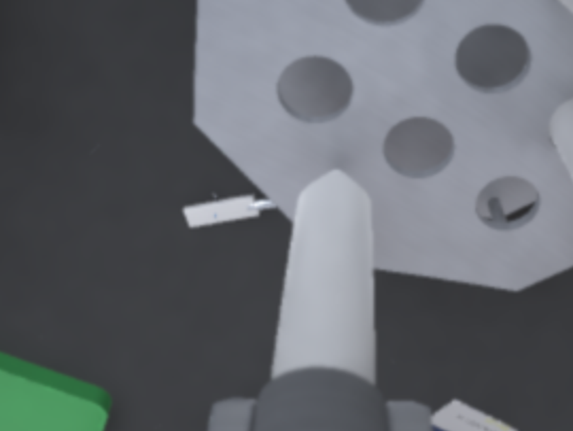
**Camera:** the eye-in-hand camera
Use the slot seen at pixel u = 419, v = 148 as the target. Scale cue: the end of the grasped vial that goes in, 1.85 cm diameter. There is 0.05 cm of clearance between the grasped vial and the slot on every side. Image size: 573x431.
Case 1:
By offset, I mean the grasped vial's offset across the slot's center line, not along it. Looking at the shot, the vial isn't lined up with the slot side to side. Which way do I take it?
Right
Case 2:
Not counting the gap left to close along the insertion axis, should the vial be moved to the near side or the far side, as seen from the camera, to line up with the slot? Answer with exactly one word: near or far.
near
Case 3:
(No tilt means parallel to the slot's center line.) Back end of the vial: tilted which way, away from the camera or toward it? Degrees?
Toward the camera, 2°
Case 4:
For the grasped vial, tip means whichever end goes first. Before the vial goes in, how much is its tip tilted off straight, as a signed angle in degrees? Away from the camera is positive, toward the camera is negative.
+2°
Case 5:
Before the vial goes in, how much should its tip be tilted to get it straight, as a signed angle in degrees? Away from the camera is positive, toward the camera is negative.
-2°
